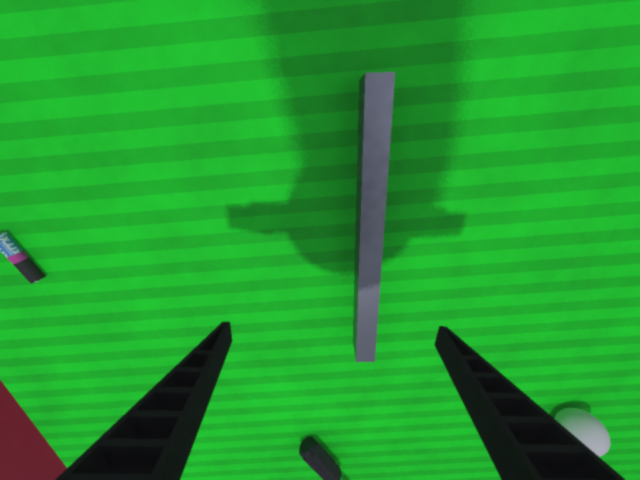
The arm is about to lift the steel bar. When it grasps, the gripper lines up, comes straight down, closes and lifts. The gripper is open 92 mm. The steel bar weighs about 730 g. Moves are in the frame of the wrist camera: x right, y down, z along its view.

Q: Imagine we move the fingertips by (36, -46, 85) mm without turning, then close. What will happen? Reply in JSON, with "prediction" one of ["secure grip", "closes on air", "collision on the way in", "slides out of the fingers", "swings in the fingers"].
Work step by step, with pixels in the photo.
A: Open fingertips: (315, 232) and (436, 235)
Their height above the table: 12 mm
Way in: clear.
The fingers overlap it by 13 mm from their tips.
Width at the pads: 16 mm
Once gripped, the pads press on it head-on.
Weight: about 730 g
Center of mass: (368, 242), 7 mm horizontally from the middle of where it's gripped
The pads can hold that.
Answer: {"prediction": "secure grip"}

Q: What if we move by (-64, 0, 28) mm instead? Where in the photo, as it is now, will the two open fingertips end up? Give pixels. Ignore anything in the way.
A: (129, 314) and (298, 318)

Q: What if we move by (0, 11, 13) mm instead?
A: (239, 345) and (425, 349)

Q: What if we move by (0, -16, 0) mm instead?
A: (231, 295) and (436, 300)

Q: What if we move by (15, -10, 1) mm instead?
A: (264, 308) and (468, 312)
